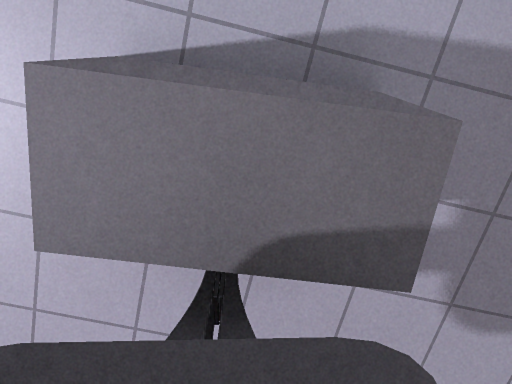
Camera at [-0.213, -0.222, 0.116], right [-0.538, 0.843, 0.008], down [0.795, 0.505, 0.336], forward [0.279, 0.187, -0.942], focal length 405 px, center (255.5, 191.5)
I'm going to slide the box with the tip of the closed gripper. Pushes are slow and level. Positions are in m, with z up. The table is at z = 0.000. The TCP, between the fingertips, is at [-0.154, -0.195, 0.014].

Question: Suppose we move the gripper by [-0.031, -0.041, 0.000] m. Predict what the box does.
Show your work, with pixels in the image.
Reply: The push goes from [222, 281] to [144, 114].
In the image, it goes mostly up.
The center of mass is at [240, 156]. Projected to the push's height, it's at [242, 146].
The push's line passes left of the center of mass.
Pushing up, left of the center of mass, turns it clockwise.
Answer: It slides, and turns clockwise by about 35° (seen from above).

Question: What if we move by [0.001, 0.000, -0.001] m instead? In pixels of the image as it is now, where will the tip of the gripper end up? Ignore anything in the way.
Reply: [220, 282]

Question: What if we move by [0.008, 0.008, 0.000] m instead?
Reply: [232, 313]

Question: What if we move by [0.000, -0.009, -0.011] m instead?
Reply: [199, 248]

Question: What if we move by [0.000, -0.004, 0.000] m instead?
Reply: [209, 274]

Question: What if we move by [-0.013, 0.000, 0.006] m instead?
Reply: [245, 259]
